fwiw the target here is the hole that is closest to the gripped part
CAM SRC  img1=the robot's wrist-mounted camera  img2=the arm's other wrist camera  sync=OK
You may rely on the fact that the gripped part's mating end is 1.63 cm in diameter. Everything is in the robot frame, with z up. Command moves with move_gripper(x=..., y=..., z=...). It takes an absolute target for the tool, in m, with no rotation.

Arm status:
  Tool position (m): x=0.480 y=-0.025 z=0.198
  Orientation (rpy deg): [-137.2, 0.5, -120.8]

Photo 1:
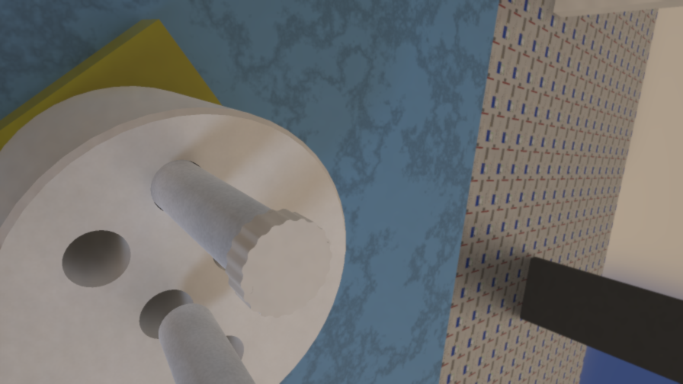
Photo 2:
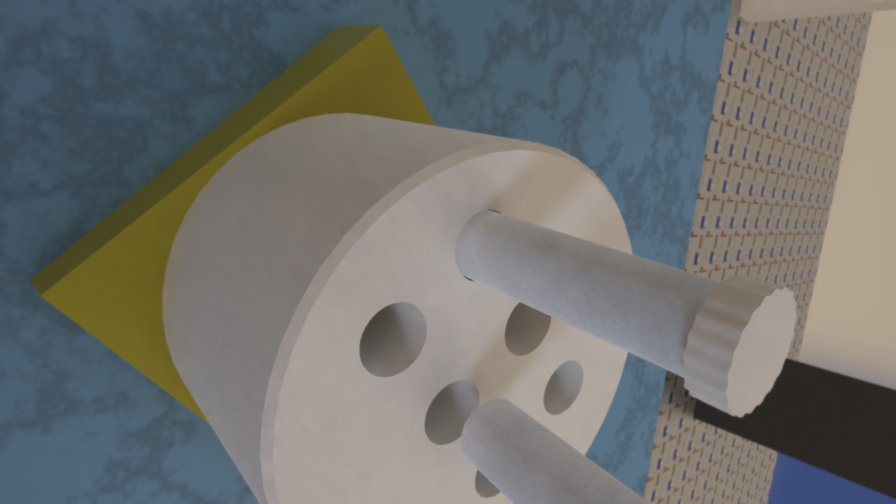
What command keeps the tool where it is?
move_gripper(x=0.480, y=-0.025, z=0.198)
